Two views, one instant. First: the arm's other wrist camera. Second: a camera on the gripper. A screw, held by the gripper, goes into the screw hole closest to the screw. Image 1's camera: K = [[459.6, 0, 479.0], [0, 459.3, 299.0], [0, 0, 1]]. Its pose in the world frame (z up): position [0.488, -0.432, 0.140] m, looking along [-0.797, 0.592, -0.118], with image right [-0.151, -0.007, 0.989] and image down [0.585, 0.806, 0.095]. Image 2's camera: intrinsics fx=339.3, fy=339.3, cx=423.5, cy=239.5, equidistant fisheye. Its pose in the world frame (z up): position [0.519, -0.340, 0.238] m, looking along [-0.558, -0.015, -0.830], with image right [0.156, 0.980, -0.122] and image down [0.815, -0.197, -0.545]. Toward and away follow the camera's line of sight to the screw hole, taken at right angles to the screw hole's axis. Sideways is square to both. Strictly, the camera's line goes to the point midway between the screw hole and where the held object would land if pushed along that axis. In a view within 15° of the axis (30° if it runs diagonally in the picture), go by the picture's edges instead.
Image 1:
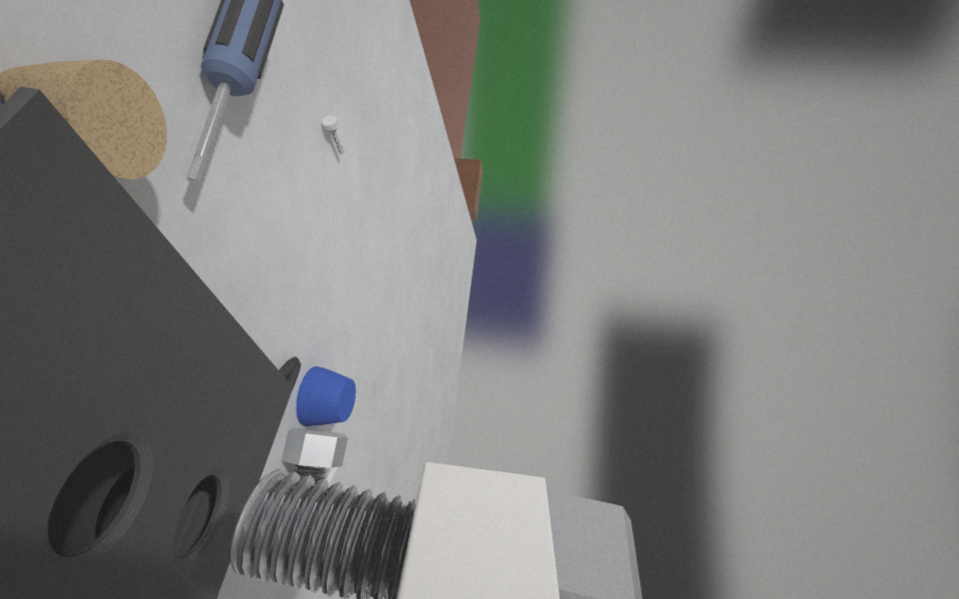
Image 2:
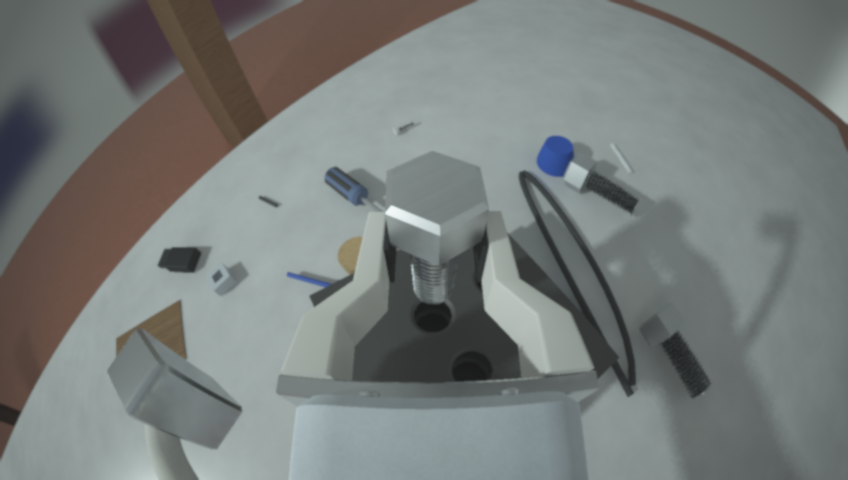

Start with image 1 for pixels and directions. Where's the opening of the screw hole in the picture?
(106,497)

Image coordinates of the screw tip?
(258,518)

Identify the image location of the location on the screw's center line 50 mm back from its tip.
(503,574)

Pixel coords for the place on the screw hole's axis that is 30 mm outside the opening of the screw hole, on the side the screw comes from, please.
(254,522)

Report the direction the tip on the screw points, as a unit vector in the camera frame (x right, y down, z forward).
[-0.98, -0.19, 0.06]

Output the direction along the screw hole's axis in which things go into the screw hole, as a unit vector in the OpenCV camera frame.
[-0.99, -0.16, 0.01]

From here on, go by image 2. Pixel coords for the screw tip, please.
(433,286)

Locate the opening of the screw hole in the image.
(432,314)

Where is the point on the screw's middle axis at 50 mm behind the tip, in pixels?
(434,225)

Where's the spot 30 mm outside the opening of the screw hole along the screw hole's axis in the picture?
(433,288)

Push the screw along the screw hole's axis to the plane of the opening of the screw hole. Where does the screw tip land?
(433,312)

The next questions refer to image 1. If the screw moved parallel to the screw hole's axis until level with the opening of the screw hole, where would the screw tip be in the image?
(110,494)

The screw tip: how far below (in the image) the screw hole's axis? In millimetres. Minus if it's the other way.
-1

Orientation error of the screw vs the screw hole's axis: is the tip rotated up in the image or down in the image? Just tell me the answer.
Up

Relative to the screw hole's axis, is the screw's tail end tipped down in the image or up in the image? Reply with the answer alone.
Down

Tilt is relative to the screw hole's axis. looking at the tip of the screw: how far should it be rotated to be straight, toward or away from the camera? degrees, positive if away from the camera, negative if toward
-2°

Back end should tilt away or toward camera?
away

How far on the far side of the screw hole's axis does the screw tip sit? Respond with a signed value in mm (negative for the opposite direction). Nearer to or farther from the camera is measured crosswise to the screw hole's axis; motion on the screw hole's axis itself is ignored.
1

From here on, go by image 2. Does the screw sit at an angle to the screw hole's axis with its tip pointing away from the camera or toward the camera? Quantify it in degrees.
Away, 3°

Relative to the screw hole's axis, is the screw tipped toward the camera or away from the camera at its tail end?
Toward
